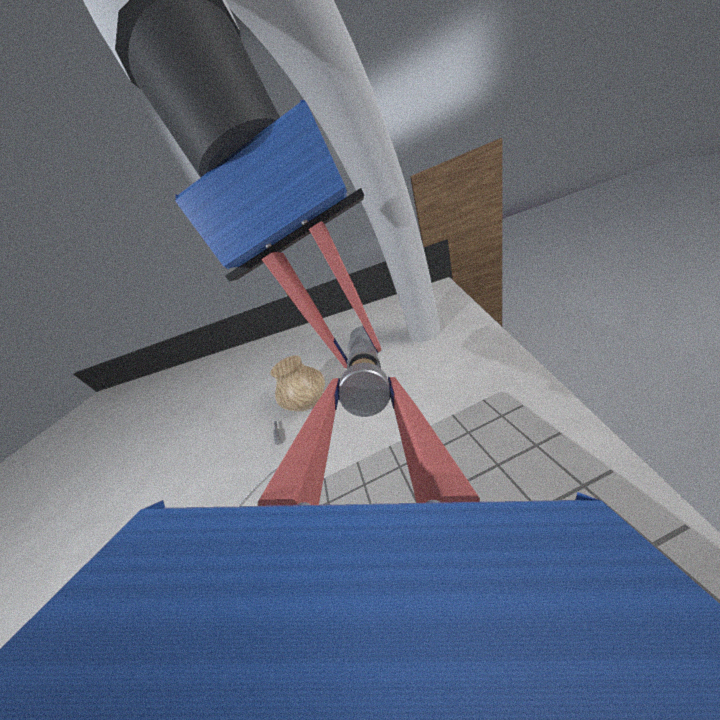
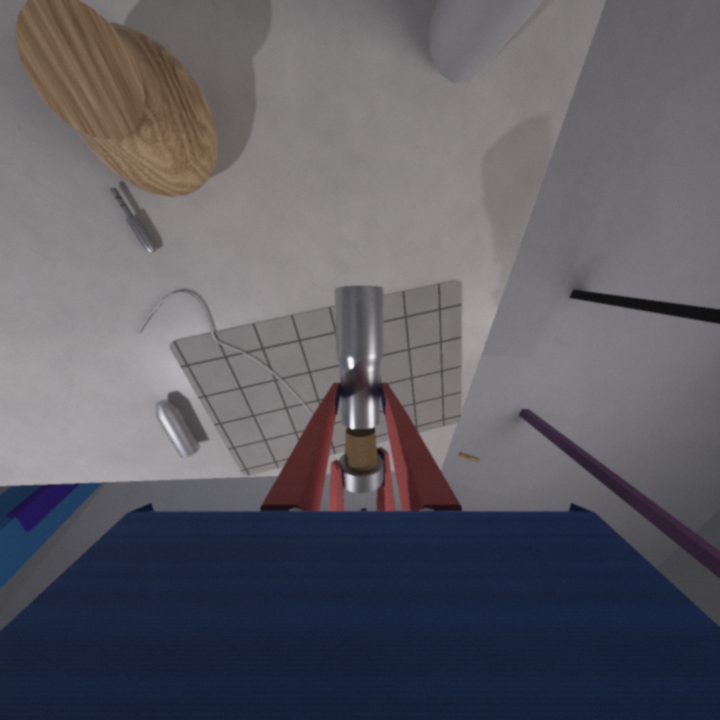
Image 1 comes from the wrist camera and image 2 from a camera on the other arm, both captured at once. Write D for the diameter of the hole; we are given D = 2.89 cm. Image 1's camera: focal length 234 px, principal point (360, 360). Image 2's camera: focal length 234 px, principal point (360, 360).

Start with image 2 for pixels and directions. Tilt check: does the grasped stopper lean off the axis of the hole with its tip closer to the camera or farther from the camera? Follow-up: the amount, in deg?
0°
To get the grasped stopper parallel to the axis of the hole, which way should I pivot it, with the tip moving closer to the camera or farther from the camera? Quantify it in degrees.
0°
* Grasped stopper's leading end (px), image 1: (363, 371)
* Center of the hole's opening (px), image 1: (363, 367)
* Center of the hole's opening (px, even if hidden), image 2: (360, 420)
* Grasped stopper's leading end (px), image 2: (360, 429)
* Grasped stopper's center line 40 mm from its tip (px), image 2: (361, 472)
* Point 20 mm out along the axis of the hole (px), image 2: (361, 442)
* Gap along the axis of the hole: 8.6 mm
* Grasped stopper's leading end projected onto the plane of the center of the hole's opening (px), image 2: (360, 420)
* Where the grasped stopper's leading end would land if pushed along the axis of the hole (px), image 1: (363, 367)
